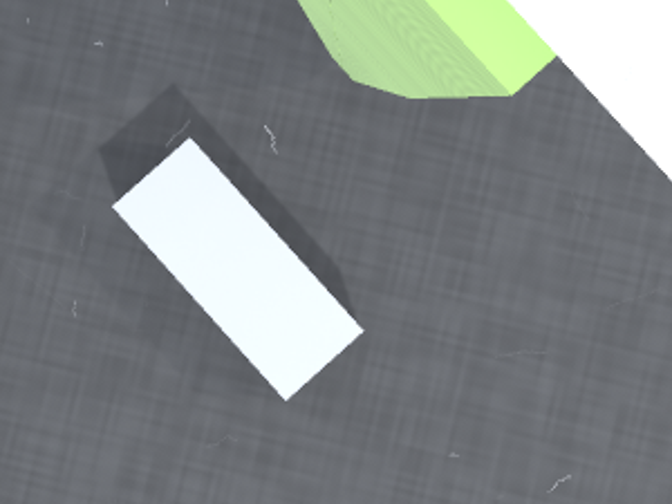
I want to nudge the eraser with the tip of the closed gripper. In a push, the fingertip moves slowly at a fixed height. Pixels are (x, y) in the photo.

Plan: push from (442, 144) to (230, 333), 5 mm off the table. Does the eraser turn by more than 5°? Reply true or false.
true
